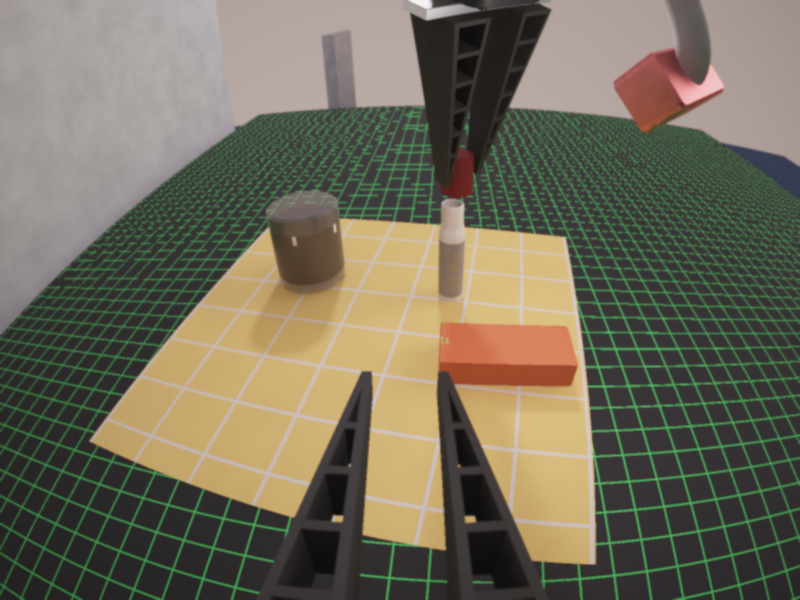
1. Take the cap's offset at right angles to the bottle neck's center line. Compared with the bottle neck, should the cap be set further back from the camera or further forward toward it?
Further forward

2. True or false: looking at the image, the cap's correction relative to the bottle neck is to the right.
False

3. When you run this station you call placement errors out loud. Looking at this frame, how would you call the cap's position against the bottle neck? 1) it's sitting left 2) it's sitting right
2

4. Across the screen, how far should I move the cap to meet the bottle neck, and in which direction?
2.4 mm to the left
